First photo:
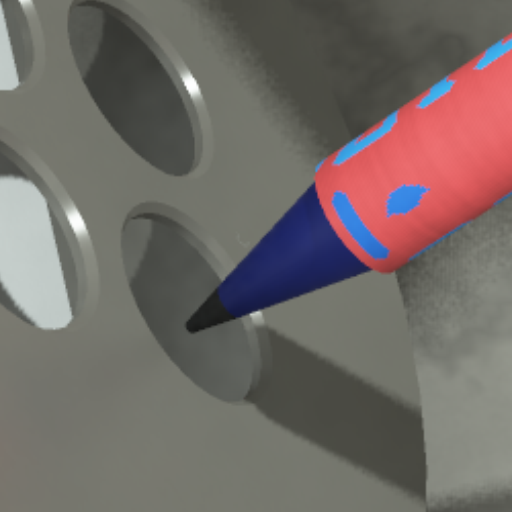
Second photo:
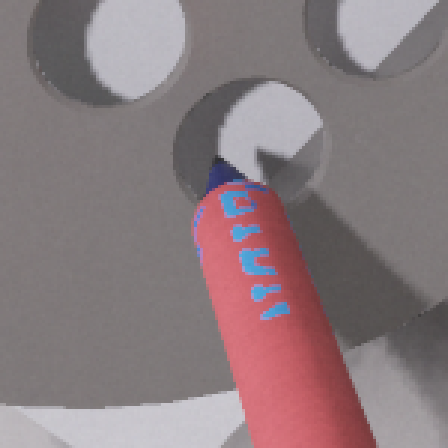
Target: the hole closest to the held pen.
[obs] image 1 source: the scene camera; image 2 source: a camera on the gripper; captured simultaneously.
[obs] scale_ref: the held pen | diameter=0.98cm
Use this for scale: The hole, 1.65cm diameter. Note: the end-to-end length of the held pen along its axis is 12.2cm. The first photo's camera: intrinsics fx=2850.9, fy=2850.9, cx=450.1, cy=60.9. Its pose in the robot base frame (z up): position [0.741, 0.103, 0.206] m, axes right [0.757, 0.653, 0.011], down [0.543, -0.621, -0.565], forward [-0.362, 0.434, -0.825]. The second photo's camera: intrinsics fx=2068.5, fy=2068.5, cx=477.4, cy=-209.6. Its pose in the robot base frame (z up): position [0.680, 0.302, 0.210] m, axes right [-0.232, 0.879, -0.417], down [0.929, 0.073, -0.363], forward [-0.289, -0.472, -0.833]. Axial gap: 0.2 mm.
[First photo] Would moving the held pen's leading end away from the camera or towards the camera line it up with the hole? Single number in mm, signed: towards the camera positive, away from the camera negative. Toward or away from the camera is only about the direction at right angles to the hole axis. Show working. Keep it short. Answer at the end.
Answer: The first photo: leading end at [189, 327], hole at [198, 302]
The second photo: leading end at [217, 159], hole at [252, 150]
Let g be the gap along the axis, d the offset away from the first photo's camera, and s the offset downward in the first photo
s ≈ 1.3 mm
In the first photo it looks -1.6 mm out along the axis: 0.89 g + 0.46 d = -1.6
In the second photo it looks -3.9 mm across the axis (right is positive): 0.9 d - 0.44 s = -3.9
Solving: g = 0.1 mm, d = -3.7 mm
=> -3.7

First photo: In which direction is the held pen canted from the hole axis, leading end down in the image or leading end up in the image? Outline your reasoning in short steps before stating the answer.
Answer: Leading end at [189, 327]
30 mm back along its center line: [498, 123]
If it were straight, that would be at [504, 133]
The difference has a component of 11.6 px up in the image
At about 13.85 px/mm, that's 11.6 / 13.85 = 0.8 mm
Its back end leans asin(0.8 / 30) = 2° that way, so its leading end points down in the image
=> down

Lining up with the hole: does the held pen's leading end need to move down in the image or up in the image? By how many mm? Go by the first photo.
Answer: up, 1.3 mm
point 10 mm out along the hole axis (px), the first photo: [298, 240]
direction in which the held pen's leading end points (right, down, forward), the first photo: [-0.78, 0.53, 0.35]
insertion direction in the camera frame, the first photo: [-0.79, 0.50, 0.35]
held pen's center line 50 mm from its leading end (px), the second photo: [294, 385]
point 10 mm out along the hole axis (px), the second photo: [265, 190]
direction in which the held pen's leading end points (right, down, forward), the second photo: [-0.25, -0.23, 0.94]
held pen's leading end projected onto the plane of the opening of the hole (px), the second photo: [217, 159]
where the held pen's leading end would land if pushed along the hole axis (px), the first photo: [187, 328]
